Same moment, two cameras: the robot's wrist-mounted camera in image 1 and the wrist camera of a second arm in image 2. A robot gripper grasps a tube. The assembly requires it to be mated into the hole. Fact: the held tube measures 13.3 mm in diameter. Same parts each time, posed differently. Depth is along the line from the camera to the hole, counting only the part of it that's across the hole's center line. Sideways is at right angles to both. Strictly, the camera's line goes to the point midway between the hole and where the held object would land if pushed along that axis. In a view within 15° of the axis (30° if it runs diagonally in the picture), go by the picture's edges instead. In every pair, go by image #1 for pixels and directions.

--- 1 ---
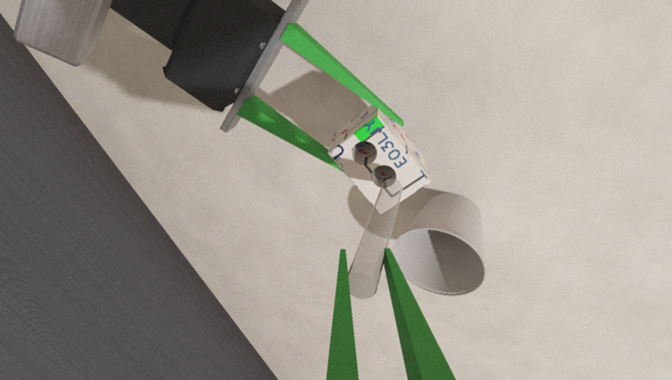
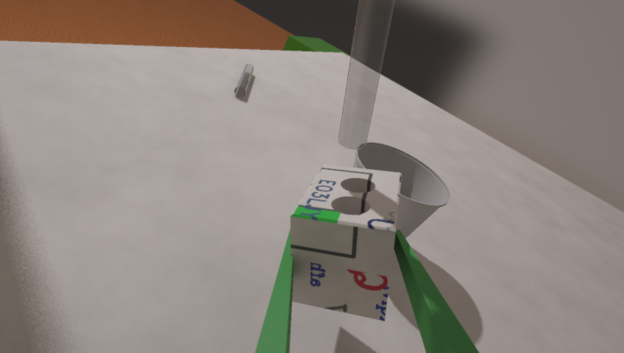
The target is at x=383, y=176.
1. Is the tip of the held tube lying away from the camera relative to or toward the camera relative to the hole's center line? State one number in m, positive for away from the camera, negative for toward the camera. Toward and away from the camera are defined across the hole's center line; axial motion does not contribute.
-0.001
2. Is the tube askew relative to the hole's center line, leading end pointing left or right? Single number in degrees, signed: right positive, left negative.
+8.8
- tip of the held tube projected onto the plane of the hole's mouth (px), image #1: x=391, y=175

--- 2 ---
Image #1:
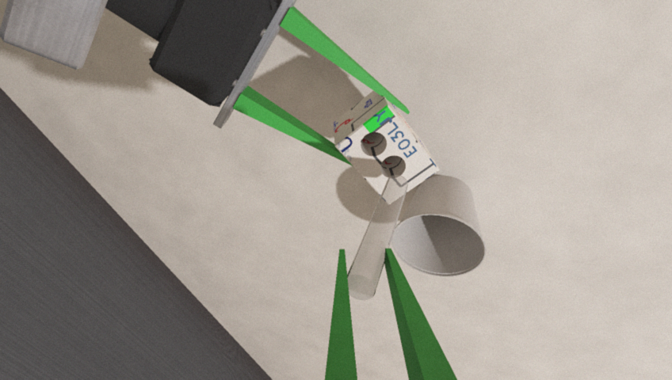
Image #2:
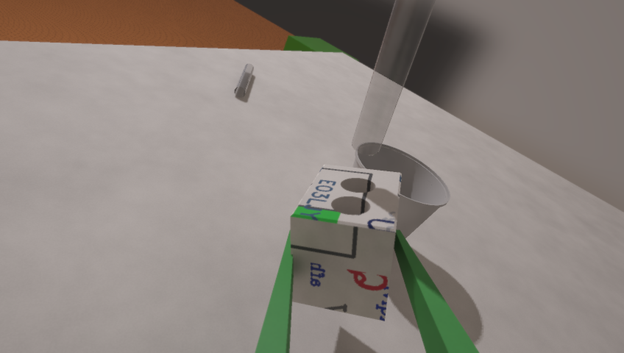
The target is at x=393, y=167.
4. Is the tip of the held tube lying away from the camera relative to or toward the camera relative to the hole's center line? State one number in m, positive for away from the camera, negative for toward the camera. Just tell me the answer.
+0.003
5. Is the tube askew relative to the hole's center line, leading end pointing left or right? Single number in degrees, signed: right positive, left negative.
+17.0
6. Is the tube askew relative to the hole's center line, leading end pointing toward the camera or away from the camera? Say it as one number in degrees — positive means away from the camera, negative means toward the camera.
+8.0
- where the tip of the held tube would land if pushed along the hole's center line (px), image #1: x=392, y=170

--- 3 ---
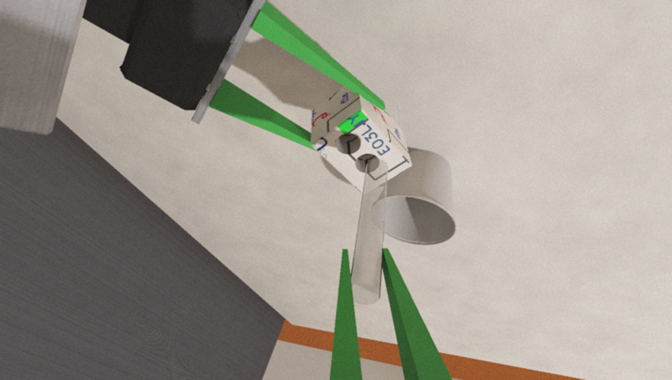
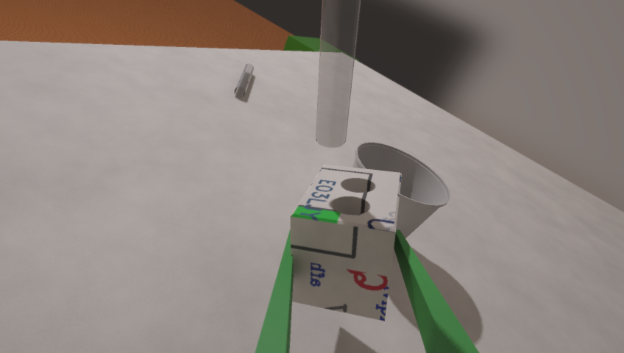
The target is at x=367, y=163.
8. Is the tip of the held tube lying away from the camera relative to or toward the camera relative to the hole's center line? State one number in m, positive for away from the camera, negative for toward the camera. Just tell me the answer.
-0.015
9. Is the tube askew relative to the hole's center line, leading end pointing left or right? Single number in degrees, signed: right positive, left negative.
+8.5
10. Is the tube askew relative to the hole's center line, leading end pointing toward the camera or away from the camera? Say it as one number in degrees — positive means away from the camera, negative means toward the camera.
+6.7
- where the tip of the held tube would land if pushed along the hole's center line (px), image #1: x=373, y=144

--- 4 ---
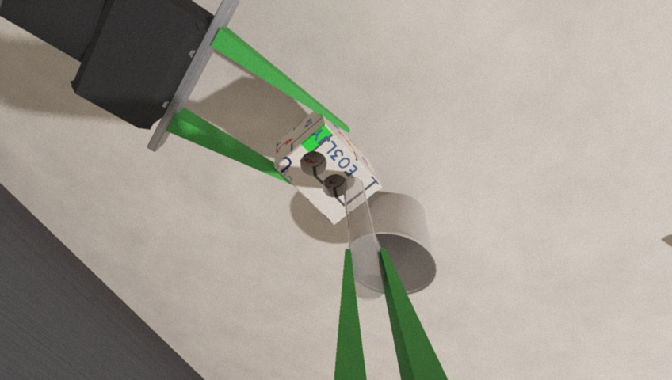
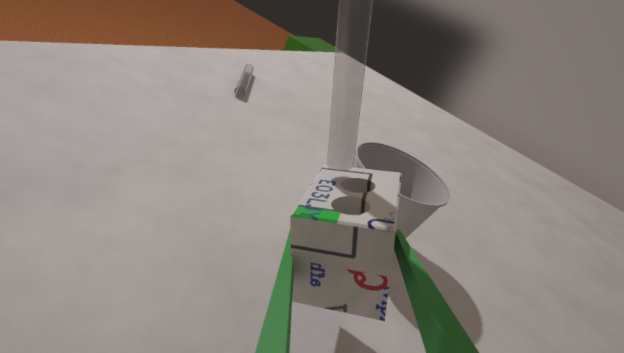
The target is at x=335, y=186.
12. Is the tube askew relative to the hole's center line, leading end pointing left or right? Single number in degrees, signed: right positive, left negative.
+4.1
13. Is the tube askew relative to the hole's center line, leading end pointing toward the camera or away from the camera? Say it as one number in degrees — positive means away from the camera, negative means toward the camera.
+1.4
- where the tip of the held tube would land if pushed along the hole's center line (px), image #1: x=351, y=181

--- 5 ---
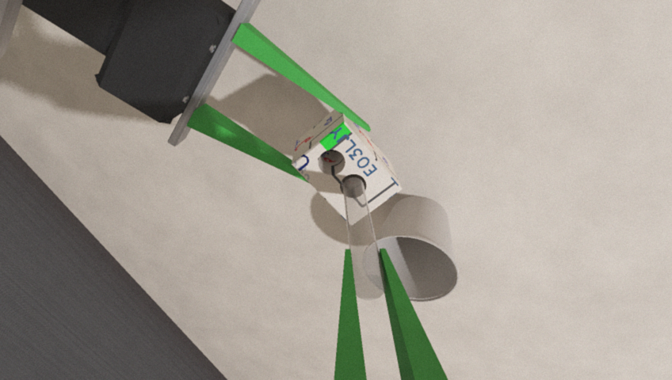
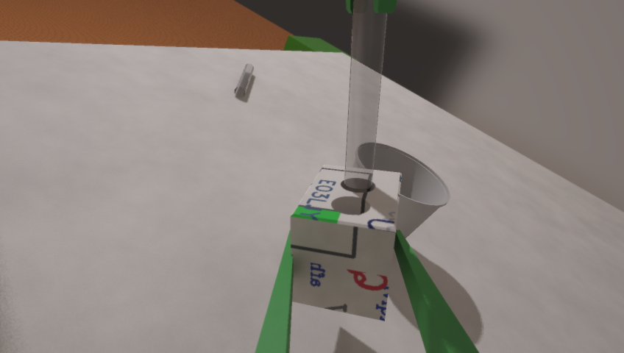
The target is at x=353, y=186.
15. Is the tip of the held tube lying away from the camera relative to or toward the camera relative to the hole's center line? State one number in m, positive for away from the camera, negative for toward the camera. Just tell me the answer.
0.000
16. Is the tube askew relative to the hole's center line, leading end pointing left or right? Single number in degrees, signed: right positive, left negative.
0.0
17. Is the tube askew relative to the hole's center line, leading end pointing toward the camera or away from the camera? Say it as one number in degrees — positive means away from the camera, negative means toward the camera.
0.0
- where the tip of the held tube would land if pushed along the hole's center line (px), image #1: x=353, y=186

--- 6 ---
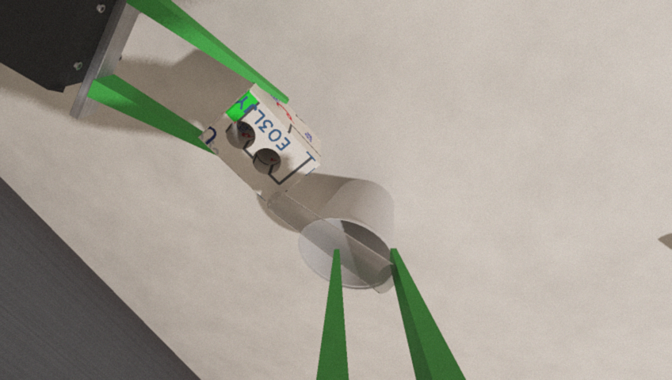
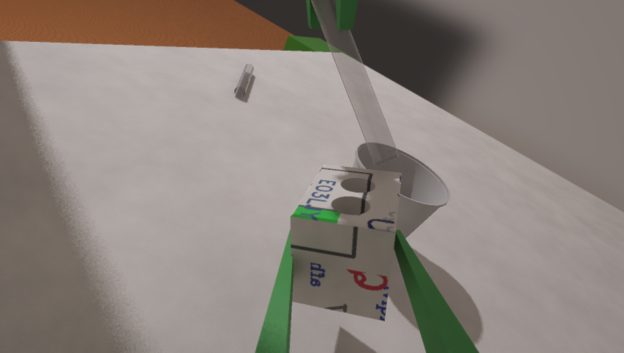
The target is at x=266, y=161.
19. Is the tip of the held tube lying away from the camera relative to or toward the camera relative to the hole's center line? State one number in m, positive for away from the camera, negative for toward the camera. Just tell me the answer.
+0.021
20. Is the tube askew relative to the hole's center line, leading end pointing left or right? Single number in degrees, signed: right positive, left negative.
-30.9
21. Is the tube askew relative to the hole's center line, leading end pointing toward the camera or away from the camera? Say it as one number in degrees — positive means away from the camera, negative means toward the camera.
+15.4
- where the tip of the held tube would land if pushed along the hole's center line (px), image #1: x=277, y=197
